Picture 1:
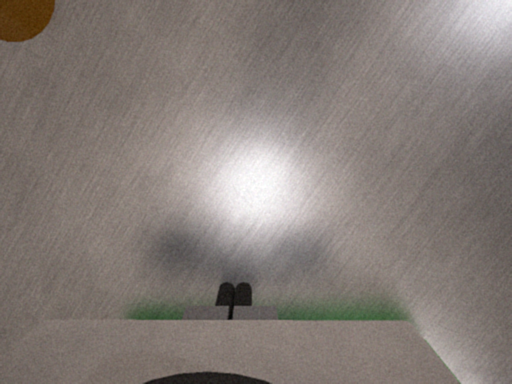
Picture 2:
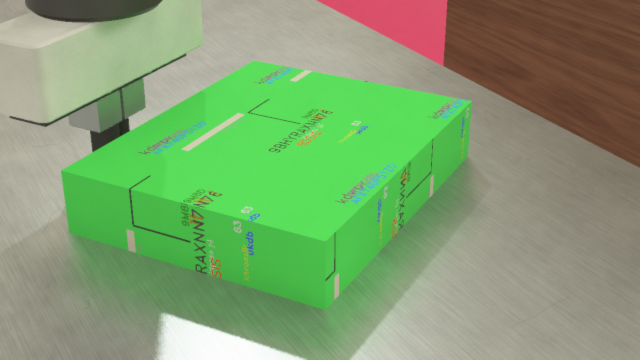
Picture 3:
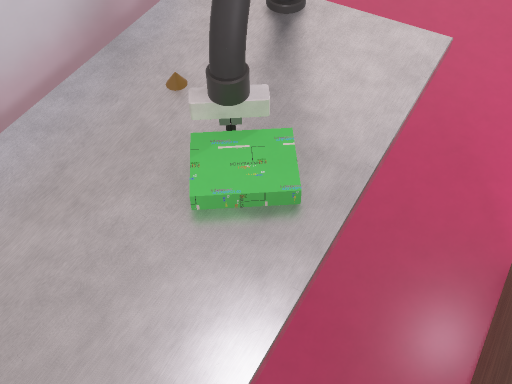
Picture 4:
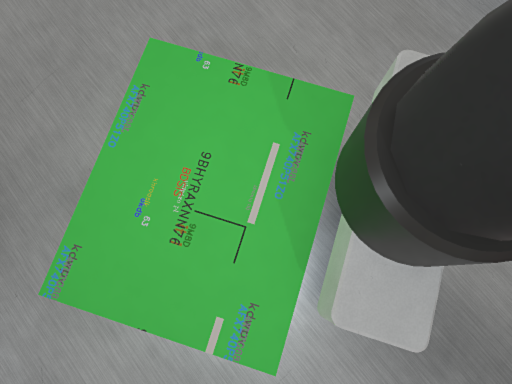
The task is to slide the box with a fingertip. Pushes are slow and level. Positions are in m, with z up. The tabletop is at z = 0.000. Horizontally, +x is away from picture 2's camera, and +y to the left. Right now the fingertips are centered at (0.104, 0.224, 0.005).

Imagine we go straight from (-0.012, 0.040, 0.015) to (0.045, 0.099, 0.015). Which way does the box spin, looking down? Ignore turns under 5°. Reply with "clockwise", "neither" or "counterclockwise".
neither
